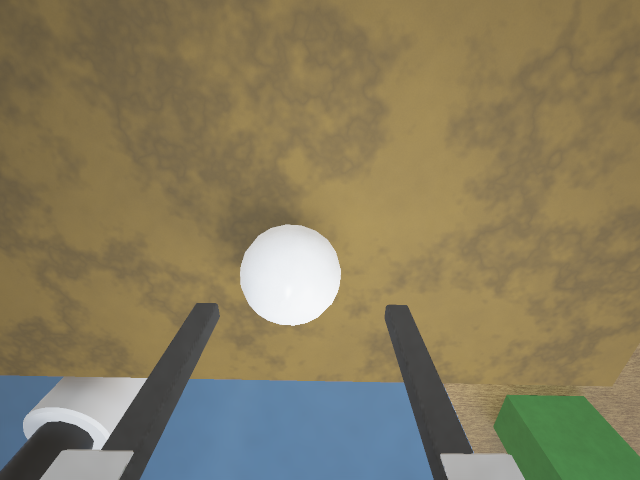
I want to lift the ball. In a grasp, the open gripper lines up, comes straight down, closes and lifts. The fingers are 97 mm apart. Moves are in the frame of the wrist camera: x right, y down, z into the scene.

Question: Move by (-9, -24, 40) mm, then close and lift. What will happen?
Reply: It's held firmly, and lifts cleanly.
